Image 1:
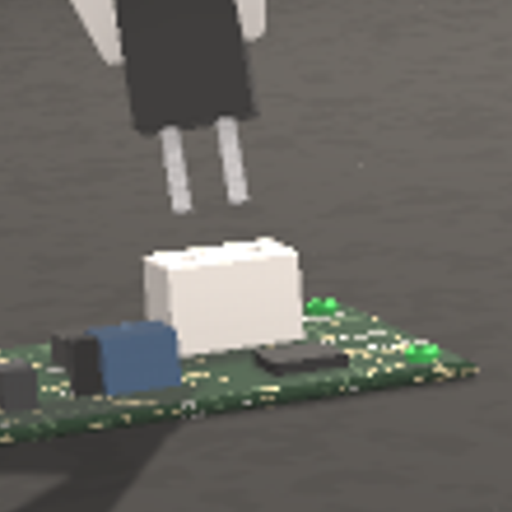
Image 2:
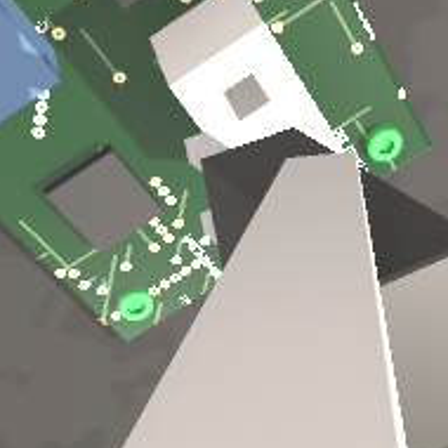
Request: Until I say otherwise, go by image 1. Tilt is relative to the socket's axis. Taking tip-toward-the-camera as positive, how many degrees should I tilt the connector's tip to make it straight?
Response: -15.5 degrees

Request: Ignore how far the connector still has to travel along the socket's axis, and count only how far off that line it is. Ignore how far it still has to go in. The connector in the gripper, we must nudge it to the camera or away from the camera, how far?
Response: Away from the camera, 8.2 mm.

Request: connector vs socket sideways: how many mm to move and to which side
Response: 0.6 mm, right

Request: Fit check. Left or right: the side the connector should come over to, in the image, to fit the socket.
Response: Right

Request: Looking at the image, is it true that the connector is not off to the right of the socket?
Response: Yes

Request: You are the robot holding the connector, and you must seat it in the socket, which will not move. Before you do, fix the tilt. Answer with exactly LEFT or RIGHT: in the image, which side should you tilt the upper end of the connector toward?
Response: RIGHT

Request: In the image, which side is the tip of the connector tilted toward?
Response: Right
